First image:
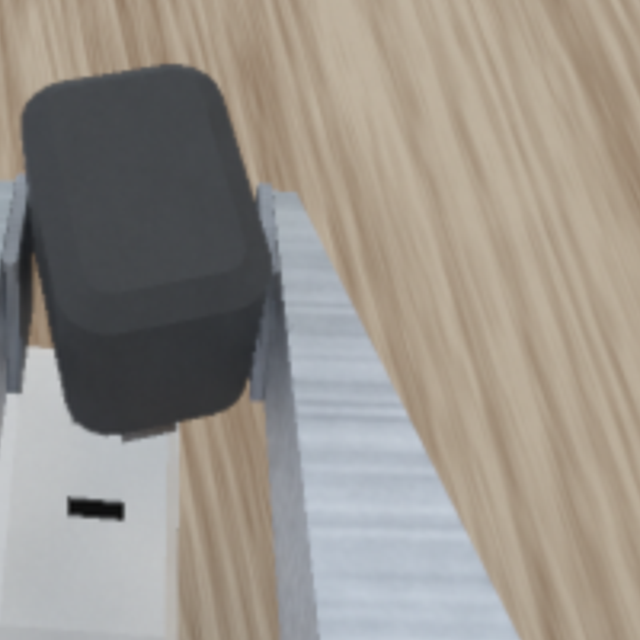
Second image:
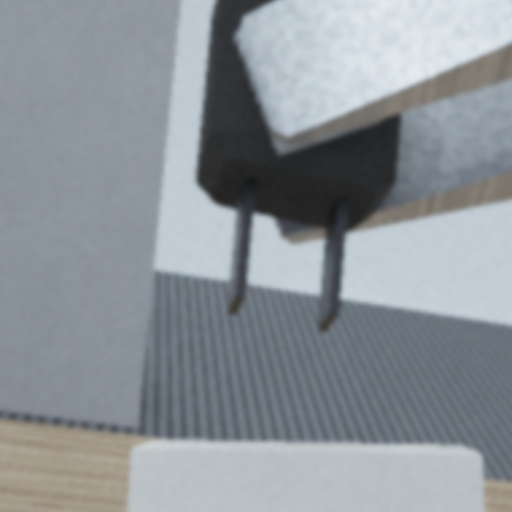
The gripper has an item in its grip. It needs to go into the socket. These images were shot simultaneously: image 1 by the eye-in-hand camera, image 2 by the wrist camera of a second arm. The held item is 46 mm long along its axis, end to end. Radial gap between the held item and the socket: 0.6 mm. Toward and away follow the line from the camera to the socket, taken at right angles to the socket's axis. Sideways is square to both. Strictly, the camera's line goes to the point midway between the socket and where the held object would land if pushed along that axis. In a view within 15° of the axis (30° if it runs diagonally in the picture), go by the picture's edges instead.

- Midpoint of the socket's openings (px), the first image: (98, 462)
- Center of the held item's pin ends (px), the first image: (136, 381)
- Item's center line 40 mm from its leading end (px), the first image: (142, 209)
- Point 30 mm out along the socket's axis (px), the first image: (146, 359)
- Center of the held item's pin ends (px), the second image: (282, 316)
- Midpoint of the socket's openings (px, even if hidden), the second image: (279, 481)
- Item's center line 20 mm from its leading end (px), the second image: (294, 175)
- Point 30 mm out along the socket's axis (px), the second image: (283, 279)
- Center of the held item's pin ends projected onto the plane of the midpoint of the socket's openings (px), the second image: (278, 481)
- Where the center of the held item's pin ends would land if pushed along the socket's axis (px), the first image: (97, 461)

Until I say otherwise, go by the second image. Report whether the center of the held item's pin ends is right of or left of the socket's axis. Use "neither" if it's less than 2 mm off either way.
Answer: neither

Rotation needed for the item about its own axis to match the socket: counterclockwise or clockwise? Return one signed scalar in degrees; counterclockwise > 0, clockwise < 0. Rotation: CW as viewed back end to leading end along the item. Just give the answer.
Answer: -14

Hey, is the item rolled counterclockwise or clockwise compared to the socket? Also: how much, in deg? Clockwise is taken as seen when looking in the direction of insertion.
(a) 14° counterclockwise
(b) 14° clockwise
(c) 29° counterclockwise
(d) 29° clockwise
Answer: a

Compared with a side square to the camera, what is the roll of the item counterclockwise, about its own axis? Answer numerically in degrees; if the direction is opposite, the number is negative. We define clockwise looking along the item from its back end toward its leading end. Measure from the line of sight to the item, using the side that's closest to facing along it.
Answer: 11

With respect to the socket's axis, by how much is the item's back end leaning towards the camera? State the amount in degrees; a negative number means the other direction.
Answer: 11

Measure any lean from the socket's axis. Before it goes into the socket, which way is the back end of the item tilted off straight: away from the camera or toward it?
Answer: The back end is tilted 11° toward the camera.

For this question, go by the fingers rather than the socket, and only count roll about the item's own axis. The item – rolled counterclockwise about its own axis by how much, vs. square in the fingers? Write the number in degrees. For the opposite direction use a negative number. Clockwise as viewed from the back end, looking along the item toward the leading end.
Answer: 14

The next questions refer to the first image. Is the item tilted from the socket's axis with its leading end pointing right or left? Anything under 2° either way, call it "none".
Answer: Right

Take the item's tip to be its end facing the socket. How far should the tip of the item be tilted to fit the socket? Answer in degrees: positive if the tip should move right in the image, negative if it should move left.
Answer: -9°

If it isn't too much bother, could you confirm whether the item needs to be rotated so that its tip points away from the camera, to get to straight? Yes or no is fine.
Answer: No

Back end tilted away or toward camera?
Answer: toward
